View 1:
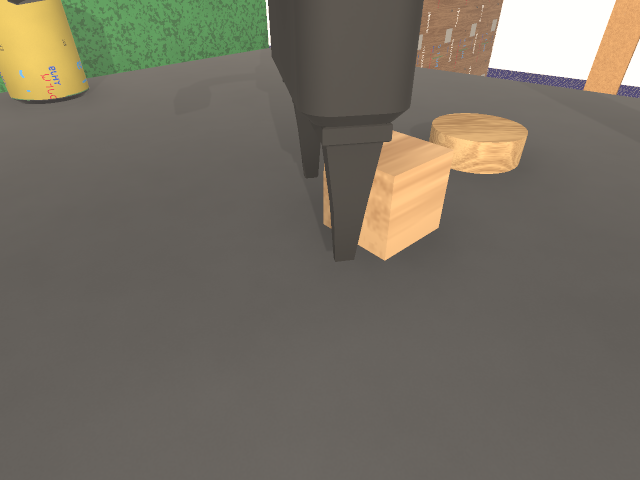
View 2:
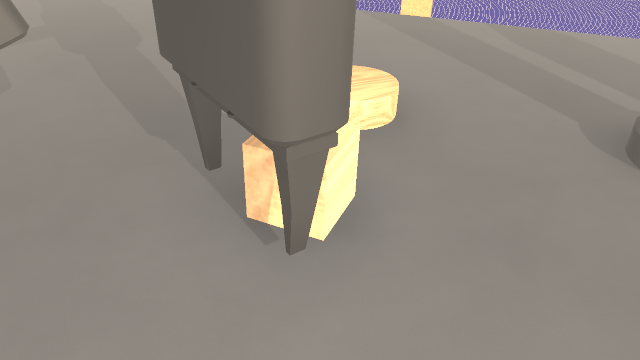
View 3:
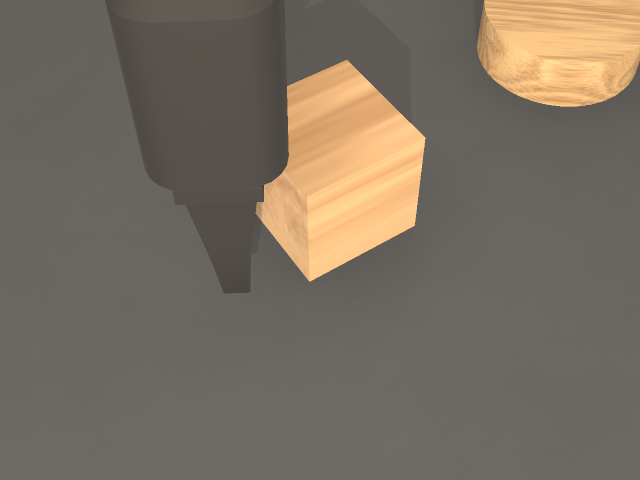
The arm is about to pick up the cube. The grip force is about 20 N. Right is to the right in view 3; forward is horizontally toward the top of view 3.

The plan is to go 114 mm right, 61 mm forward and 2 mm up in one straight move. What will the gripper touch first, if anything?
The cube
